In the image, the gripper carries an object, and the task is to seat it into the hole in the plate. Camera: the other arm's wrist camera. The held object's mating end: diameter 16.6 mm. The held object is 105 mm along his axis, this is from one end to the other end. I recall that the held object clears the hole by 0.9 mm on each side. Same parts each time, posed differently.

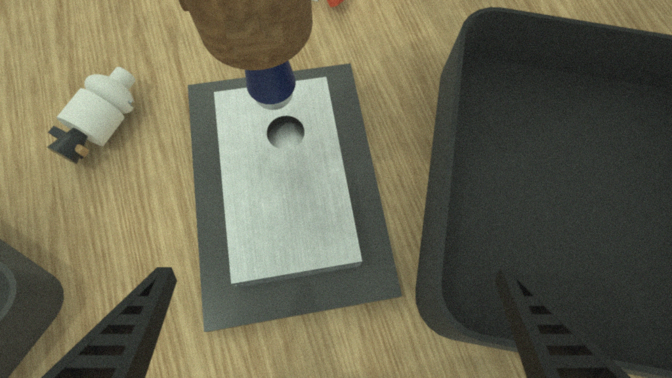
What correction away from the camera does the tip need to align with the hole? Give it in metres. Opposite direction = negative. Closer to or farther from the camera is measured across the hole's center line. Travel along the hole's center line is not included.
-0.0049

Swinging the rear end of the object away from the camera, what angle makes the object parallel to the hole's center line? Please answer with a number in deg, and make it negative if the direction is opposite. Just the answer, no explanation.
0

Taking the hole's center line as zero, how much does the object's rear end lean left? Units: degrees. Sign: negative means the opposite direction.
+1

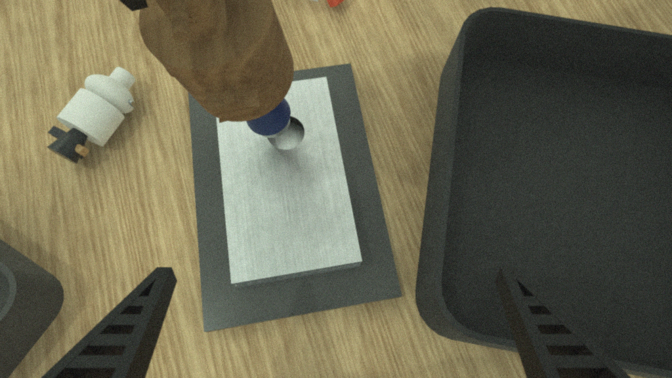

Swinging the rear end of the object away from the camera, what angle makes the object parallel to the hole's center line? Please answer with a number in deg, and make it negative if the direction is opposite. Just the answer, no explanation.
+3

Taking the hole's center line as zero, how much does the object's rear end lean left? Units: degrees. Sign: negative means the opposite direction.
+8

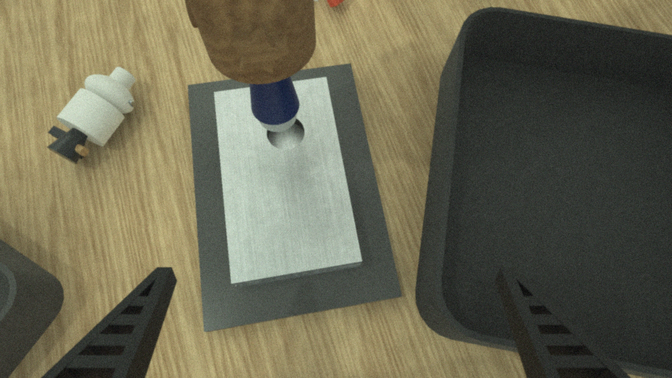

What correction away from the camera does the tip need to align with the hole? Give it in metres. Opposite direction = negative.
+0.0027

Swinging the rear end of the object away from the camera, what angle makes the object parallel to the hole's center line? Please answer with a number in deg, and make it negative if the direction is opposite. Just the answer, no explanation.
-7

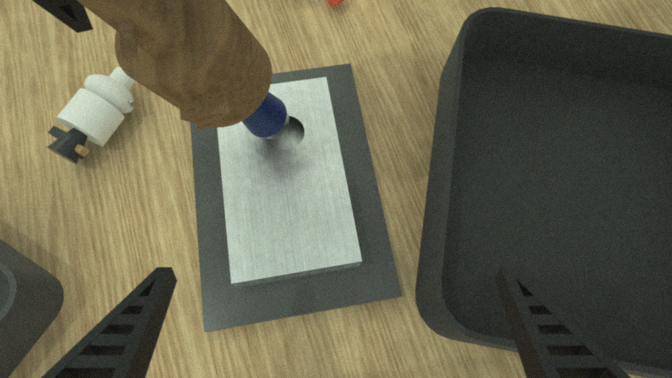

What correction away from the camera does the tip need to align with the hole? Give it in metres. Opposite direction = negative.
-0.0030

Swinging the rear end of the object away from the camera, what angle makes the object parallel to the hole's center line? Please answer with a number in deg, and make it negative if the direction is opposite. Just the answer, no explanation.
+2

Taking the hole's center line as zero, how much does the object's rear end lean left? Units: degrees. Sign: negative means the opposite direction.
+18

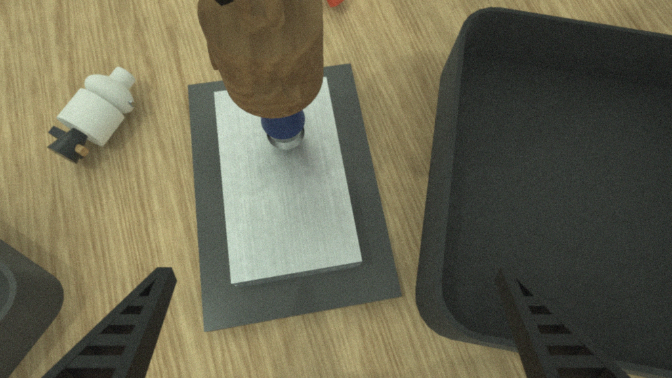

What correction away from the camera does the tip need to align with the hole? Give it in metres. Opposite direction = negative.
0.0000

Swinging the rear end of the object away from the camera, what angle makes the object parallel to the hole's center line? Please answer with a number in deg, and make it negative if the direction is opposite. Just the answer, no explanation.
0

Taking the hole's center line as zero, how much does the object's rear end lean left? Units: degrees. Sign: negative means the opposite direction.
0

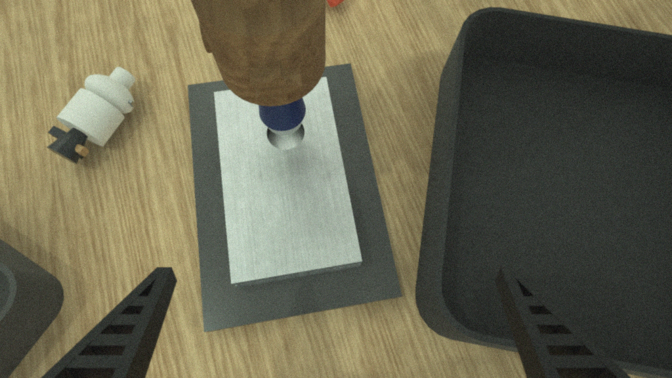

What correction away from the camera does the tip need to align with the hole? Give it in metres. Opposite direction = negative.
+0.0016

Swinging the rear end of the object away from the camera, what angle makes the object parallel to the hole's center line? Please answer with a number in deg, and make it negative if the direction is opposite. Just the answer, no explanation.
0

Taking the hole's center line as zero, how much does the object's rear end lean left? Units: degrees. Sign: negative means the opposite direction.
0
